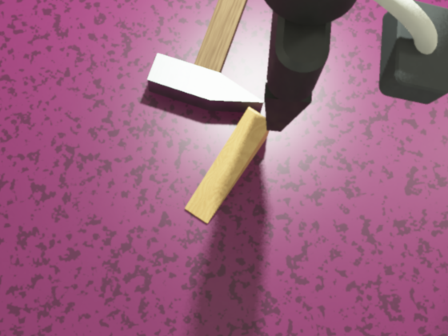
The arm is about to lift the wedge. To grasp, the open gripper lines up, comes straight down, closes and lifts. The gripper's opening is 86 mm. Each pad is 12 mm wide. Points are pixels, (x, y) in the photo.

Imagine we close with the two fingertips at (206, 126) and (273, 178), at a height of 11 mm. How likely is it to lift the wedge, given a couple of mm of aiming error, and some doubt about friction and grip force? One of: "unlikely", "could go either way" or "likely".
likely
